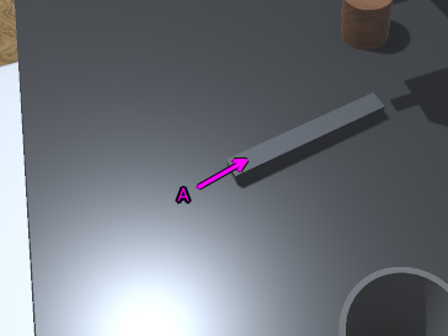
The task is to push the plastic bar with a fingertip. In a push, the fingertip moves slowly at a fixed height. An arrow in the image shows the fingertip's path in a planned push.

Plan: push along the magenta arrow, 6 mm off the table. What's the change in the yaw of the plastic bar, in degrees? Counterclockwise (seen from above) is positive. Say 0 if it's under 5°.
0
